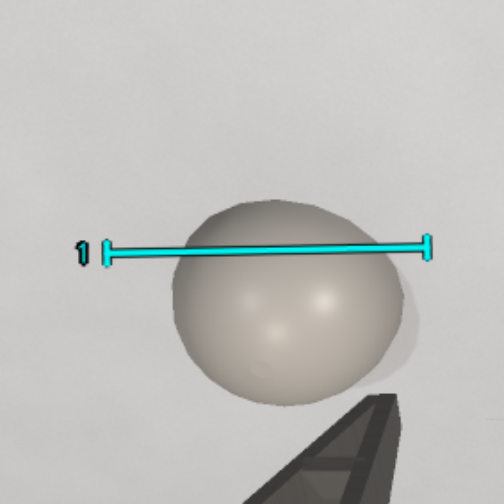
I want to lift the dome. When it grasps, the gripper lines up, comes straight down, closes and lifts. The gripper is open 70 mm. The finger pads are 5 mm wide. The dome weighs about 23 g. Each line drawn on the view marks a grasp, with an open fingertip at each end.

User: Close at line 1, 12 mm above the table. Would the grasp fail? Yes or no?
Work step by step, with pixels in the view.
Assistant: Open fingertips: (106, 253) and (427, 247)
Way in: clear.
The fingers overlap it by 8 mm from their tips.
They meet a corner or a slope.
That's too steep for friction to hold.
Answer: Yes
